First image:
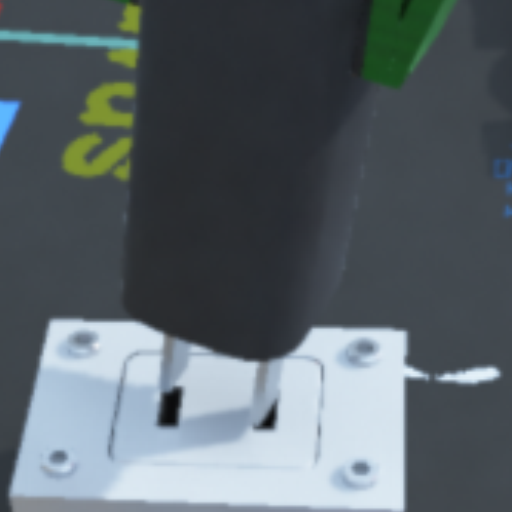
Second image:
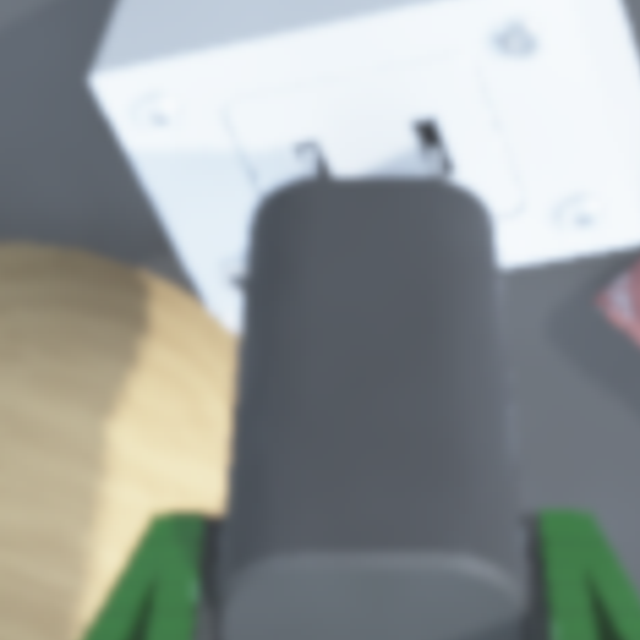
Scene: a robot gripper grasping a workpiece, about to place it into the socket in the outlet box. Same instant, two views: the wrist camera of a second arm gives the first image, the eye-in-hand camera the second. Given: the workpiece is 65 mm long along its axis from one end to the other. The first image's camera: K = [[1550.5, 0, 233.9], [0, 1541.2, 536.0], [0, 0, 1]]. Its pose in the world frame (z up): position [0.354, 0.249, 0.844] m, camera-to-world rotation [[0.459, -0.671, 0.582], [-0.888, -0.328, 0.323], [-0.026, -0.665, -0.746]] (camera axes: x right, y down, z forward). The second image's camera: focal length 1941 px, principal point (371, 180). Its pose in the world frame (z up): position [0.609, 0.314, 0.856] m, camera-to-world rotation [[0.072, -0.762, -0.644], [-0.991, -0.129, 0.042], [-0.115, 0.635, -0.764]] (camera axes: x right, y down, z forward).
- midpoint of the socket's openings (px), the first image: (218, 408)
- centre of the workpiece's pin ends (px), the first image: (217, 395)
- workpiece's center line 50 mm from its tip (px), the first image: (264, 49)
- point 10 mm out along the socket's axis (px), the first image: (215, 351)
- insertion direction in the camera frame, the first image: [0.03, 0.67, 0.75]
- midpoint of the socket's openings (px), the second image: (374, 158)
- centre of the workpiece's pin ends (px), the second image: (371, 171)
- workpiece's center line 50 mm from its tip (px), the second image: (371, 530)
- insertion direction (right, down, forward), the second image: [0.12, -0.63, 0.76]
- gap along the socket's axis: 2.2 mm
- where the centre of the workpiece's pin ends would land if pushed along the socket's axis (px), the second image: (374, 158)
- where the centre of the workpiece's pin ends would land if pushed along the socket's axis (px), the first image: (218, 408)

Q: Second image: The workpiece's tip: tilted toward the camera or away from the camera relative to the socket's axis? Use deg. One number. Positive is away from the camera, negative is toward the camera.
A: +5

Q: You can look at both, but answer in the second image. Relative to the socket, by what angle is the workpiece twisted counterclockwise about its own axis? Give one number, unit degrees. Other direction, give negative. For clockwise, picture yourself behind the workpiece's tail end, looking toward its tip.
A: -19

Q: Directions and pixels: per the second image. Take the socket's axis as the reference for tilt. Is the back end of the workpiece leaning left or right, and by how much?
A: Right, 6°

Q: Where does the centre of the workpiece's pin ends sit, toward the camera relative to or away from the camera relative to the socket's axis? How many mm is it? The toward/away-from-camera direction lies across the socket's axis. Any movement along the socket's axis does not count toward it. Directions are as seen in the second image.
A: 0.0 mm
